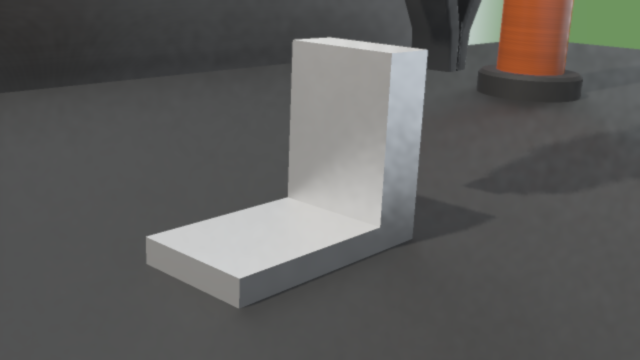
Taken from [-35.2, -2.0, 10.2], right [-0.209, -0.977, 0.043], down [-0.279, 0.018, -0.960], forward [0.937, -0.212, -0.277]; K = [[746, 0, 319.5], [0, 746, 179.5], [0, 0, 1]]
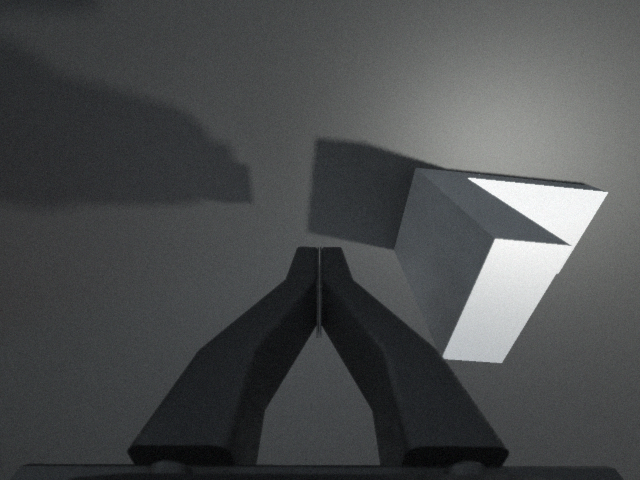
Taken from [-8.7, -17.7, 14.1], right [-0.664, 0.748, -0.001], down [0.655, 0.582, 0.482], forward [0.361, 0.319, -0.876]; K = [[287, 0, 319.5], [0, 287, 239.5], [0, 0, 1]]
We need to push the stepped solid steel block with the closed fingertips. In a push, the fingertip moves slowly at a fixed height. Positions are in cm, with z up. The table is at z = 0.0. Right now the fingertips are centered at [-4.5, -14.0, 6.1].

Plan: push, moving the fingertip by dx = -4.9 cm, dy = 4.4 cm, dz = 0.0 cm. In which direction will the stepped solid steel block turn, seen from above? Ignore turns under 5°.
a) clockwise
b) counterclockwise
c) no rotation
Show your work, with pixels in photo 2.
The push goes from [319, 271] to [519, 253].
In photo 2, it goes mostly right.
The center of mass is at [472, 240]. Projected to the push's height, it's at [516, 287].
The push's line passes above the center of mass.
Pushing right, above the center of mass, turns it clockwise.
Answer: a

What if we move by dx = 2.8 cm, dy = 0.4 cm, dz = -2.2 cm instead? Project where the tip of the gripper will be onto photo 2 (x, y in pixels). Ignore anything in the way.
[284, 286]

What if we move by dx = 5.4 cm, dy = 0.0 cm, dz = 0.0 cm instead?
[231, 352]
